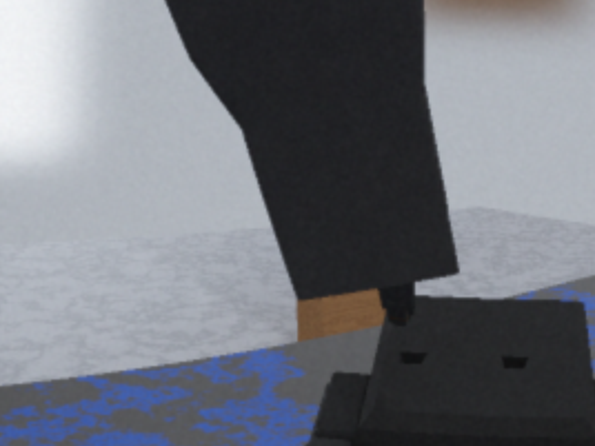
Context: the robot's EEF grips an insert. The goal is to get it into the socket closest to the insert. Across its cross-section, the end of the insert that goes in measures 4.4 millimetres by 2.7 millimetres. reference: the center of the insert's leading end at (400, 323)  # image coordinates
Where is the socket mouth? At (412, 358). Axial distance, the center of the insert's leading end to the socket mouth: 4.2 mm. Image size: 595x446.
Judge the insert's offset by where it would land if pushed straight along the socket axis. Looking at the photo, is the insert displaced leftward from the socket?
Yes

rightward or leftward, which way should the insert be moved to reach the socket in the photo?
rightward

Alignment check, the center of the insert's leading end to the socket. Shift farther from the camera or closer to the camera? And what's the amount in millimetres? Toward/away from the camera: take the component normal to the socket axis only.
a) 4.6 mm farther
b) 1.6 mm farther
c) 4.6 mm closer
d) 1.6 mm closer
c

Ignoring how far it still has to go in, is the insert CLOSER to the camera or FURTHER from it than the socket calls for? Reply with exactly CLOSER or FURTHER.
FURTHER

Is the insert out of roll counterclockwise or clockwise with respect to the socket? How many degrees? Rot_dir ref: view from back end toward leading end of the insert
Unclear from this view: somewhere between 15 deg clockwise and 17 deg counterclockwise. A closer look or another angle would help.

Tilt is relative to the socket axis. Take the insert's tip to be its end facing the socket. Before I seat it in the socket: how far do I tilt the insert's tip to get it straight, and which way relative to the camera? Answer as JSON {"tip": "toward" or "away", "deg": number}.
{"tip": "toward", "deg": 19}

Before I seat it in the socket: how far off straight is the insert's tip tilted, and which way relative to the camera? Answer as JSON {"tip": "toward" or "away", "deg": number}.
{"tip": "away", "deg": 19}

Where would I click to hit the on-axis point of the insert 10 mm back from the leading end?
(396, 290)

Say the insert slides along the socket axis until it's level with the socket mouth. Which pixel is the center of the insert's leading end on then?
(401, 341)
